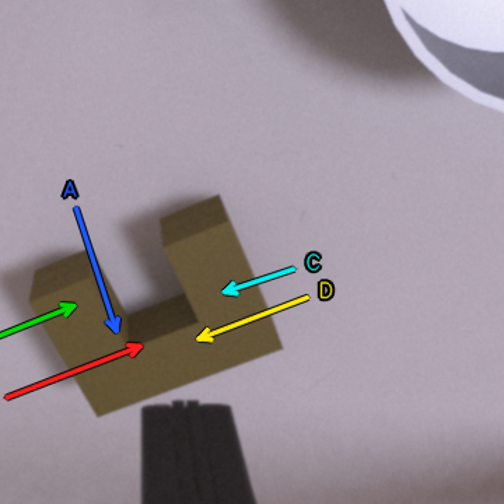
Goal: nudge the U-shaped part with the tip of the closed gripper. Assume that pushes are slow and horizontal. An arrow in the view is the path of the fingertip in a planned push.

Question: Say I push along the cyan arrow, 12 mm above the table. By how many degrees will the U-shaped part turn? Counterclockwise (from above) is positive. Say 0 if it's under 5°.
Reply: 0
